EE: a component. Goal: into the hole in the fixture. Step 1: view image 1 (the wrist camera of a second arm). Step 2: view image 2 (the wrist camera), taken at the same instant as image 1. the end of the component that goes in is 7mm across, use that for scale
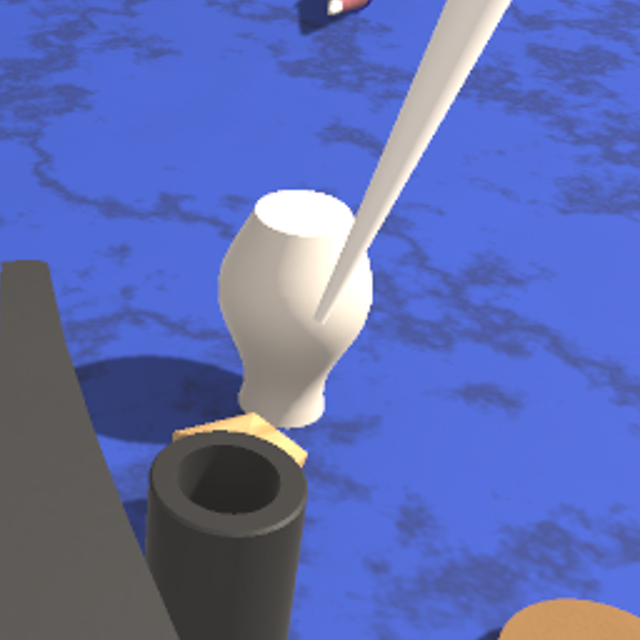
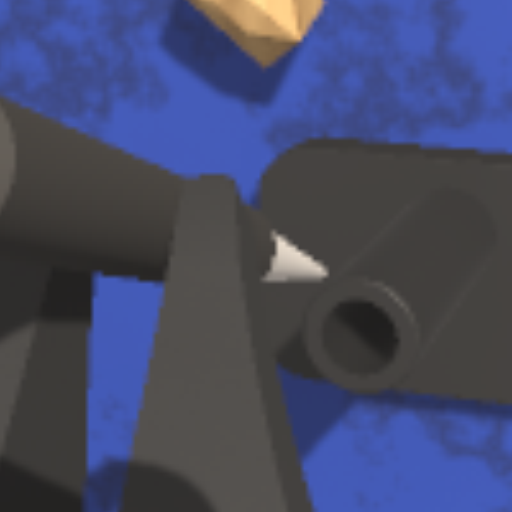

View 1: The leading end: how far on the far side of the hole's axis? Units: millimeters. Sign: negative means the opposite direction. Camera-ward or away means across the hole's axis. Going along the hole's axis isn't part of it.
12
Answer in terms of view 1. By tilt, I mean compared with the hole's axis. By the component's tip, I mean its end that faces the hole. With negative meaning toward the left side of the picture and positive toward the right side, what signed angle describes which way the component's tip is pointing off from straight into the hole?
-18°
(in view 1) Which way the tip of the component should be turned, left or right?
It should be turned to the right.
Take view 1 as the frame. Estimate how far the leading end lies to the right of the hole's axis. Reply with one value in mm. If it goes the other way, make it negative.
8
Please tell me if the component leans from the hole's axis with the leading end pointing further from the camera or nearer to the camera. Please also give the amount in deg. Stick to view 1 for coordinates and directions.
Nearer, 12°
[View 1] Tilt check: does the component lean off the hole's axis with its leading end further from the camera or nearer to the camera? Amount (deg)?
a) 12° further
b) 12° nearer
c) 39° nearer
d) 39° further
b
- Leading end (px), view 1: (318, 320)
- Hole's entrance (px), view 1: (228, 478)
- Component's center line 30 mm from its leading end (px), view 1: (438, 80)
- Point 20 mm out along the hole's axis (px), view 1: (242, 332)
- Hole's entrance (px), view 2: (359, 337)
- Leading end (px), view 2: (321, 272)
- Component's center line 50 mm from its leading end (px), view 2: (233, 248)
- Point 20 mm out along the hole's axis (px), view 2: (316, 387)
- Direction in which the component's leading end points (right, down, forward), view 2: [0.03, 0.13, 0.99]
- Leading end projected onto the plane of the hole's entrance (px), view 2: (353, 243)
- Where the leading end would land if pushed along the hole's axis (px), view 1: (305, 423)
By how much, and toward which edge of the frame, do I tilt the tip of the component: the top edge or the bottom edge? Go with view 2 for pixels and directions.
20° toward the top edge
